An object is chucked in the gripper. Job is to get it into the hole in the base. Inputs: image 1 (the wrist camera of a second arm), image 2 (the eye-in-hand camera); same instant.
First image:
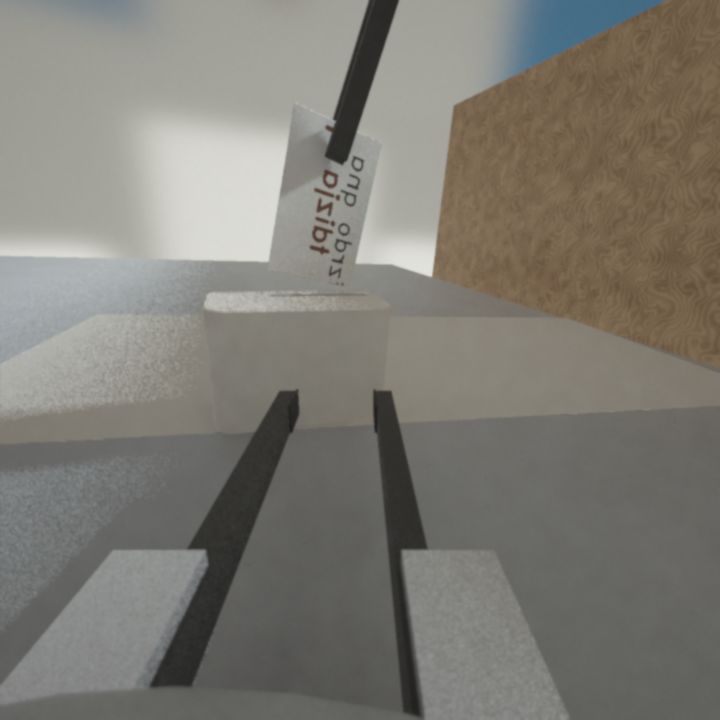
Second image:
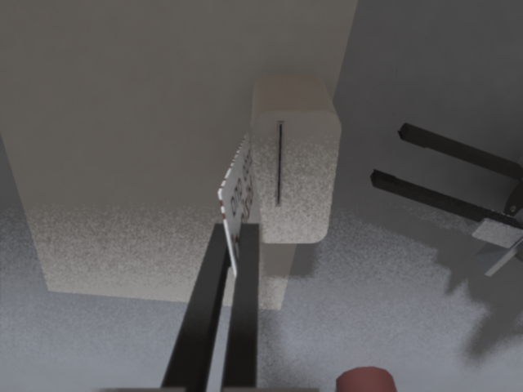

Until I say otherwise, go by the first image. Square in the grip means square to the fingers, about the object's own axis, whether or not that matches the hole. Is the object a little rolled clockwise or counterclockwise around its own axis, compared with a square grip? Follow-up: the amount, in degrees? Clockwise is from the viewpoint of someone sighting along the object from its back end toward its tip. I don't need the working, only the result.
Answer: Counterclockwise, 8 degrees
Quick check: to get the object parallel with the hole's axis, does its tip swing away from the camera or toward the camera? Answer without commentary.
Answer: Away
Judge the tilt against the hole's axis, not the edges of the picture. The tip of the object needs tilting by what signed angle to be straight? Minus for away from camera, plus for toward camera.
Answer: -7°
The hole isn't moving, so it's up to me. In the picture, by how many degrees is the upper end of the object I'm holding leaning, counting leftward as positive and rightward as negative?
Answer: -11°
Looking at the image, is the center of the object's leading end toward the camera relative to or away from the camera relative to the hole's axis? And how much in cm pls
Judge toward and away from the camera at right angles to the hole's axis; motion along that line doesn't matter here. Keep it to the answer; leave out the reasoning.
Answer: Away, 1.4 cm
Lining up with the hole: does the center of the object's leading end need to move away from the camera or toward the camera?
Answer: Toward
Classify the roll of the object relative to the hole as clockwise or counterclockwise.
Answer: Counterclockwise
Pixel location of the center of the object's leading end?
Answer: (311, 279)
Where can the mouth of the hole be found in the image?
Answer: (321, 293)
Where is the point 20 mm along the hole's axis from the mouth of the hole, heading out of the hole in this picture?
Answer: (321, 257)
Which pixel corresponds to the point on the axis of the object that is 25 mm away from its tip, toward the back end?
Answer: (319, 237)
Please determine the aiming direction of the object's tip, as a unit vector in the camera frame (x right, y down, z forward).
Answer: [-0.22, 0.95, 0.23]
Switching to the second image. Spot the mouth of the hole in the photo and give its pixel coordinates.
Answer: (279, 167)
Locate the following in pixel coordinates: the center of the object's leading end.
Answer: (254, 176)
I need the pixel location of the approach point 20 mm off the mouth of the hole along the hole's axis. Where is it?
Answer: (281, 186)
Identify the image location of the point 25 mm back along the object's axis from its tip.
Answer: (249, 193)
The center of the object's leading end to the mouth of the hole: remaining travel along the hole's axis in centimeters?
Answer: 0.6 cm
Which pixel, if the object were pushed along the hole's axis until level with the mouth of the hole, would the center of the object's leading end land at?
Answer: (254, 171)
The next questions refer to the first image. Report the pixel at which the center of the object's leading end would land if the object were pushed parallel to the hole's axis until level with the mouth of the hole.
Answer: (311, 288)
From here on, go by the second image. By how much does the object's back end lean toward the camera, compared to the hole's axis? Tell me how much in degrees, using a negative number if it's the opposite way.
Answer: 12
